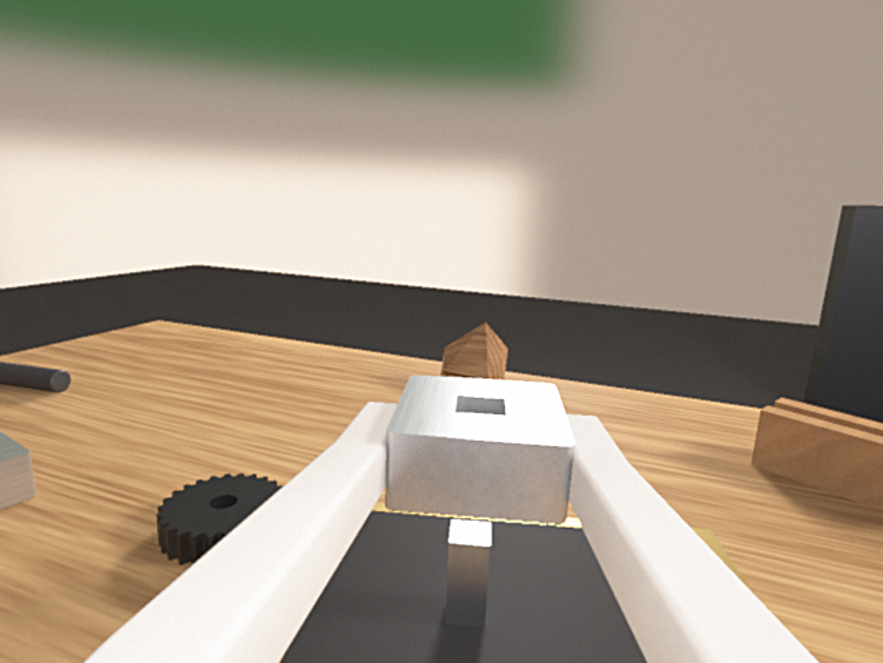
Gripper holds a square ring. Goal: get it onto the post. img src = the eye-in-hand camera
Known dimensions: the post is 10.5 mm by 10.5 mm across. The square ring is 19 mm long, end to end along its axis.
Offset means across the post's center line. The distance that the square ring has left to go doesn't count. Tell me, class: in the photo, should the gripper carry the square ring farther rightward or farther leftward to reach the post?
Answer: It should carry it farther leftward.
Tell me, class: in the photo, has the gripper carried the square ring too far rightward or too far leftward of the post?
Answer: It has carried it too far rightward.
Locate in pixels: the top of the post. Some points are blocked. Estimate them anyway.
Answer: (470, 532)
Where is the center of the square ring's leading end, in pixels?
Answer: (476, 474)
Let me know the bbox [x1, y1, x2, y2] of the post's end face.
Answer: [448, 519, 490, 545]
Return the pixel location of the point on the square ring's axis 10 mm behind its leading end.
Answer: (478, 438)
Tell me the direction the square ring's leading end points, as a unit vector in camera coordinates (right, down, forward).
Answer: [-0.04, 0.97, 0.23]
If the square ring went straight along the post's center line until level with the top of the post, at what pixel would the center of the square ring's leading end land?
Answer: (473, 531)
